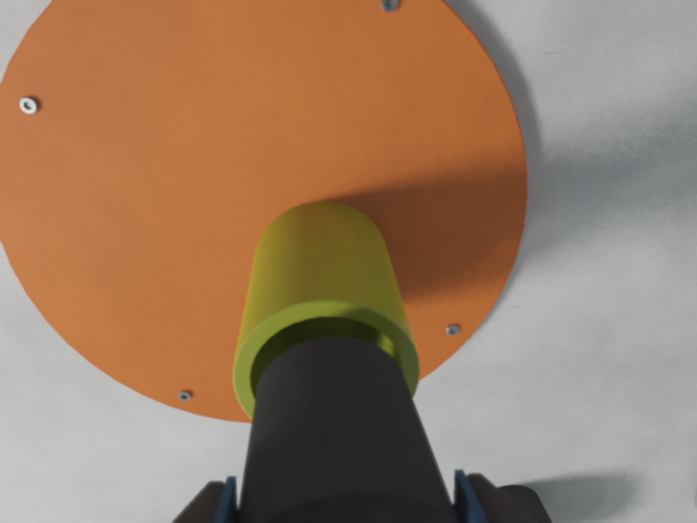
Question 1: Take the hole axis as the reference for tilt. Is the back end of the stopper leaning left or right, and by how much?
Right, 2°

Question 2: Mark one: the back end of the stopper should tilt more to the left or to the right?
left

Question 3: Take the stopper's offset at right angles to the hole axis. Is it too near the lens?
Yes

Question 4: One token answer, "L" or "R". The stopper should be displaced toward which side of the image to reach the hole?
L

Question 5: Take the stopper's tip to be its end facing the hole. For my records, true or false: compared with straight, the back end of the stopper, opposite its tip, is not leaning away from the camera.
False

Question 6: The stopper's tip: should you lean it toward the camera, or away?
away

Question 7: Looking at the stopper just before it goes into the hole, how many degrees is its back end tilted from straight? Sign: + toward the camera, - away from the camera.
-2°
